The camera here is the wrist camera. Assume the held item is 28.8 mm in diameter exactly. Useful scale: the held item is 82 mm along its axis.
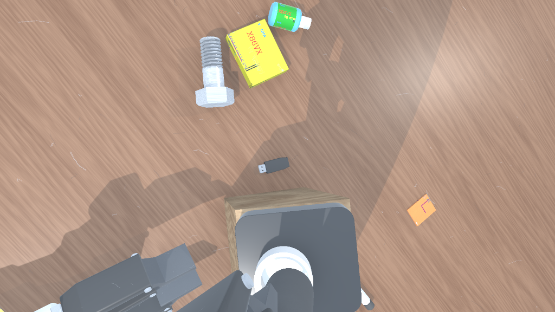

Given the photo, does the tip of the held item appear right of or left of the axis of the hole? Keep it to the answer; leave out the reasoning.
Right

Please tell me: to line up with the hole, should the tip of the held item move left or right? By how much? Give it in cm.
Left, 0.4 cm

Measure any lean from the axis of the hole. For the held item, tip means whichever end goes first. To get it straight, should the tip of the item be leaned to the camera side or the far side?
Lean it 6° to the camera side.

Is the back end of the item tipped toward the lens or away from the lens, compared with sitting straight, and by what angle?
Toward the lens, 6°

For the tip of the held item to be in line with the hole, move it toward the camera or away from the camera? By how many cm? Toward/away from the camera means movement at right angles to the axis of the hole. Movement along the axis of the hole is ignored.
Away, 0.3 cm

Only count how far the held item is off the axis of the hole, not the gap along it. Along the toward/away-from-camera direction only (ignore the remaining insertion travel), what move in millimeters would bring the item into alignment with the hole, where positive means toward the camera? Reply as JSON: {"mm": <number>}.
{"mm": -3}

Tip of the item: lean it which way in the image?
Left

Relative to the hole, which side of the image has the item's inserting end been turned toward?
Right

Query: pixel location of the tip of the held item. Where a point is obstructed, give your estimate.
[289, 292]

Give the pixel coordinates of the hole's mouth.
[283, 282]

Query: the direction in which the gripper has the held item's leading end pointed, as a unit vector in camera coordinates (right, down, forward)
[0.12, 0.09, 0.99]

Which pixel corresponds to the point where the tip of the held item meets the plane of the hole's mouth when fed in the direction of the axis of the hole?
[289, 277]
